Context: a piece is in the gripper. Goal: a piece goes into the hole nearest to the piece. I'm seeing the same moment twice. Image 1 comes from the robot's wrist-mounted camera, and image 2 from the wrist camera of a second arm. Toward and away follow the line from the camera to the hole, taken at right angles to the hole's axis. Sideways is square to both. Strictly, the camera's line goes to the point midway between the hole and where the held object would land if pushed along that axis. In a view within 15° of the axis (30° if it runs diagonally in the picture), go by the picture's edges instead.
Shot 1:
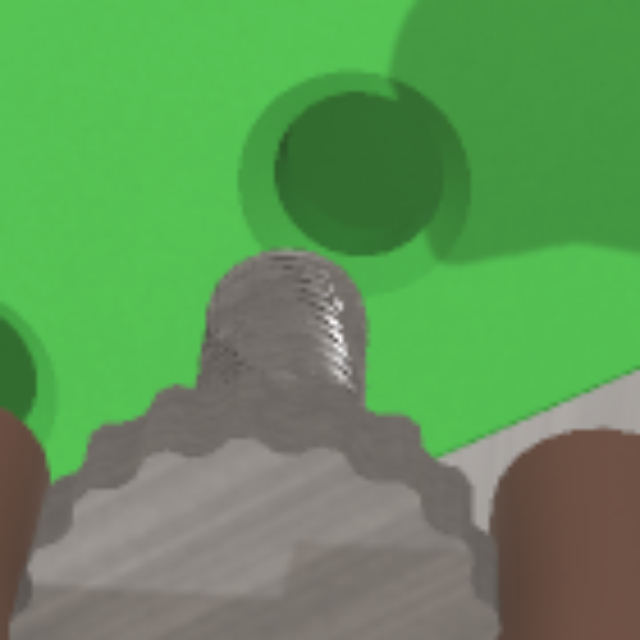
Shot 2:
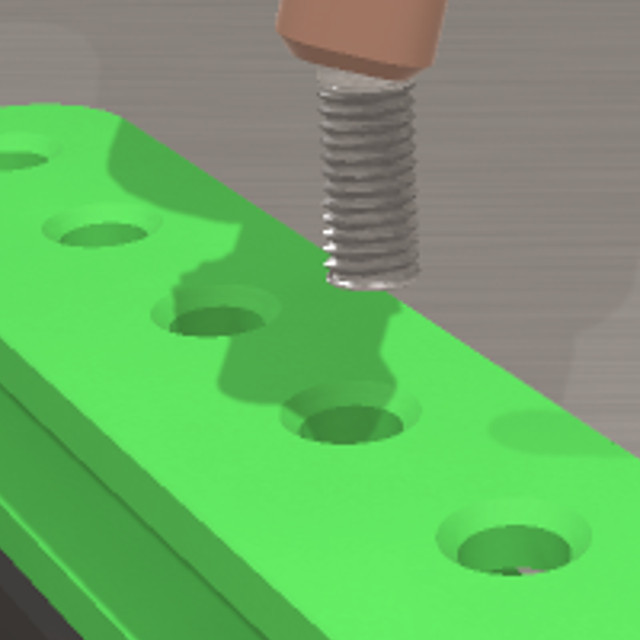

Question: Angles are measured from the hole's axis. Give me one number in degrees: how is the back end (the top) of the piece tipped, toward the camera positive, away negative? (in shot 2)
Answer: -8°
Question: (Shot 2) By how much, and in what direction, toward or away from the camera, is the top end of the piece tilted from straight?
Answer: 8° away from the camera
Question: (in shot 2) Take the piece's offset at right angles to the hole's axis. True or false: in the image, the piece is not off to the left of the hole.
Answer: True
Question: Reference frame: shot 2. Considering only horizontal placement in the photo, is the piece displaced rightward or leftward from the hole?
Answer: It's displaced rightward.
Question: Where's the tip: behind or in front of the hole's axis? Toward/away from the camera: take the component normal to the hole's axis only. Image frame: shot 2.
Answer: in front
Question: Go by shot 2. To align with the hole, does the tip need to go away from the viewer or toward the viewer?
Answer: away
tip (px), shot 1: x=287, y=321
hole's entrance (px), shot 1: x=353, y=186
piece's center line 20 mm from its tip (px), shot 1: x=272, y=462
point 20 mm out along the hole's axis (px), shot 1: x=296, y=305
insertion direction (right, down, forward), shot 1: [0.28, -0.53, 0.80]
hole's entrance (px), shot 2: x=350, y=411
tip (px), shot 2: x=373, y=279
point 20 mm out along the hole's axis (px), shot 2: x=343, y=237
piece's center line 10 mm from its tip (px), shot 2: x=369, y=184
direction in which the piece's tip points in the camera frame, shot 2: [0.01, 0.97, 0.25]
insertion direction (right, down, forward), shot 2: [0.00, 0.92, 0.39]
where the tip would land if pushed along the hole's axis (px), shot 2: x=378, y=416
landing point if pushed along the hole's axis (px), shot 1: x=332, y=228
